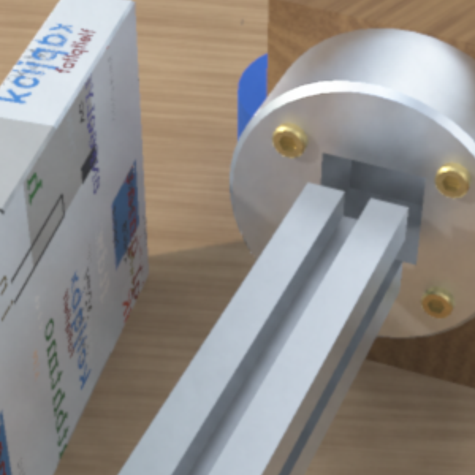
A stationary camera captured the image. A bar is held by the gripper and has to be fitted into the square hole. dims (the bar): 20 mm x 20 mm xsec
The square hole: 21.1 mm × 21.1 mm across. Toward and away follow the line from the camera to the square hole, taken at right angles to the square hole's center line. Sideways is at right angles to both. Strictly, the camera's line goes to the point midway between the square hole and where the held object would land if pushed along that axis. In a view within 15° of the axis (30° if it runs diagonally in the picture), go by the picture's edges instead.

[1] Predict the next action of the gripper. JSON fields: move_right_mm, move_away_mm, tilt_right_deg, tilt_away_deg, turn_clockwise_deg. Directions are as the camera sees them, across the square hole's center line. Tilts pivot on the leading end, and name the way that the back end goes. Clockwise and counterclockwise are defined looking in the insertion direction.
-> {"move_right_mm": -0.1, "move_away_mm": -0.1, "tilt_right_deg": 0, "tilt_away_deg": 0, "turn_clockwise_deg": 0}
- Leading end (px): (354, 237)
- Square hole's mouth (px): (370, 209)
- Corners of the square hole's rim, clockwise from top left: (322, 152), (425, 177), (416, 265), (317, 240)
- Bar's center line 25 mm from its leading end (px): (310, 314)
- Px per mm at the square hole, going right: 5.1
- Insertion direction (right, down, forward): [0.31, -0.66, 0.69]
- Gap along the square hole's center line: 9.7 mm
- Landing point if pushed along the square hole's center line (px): (370, 210)
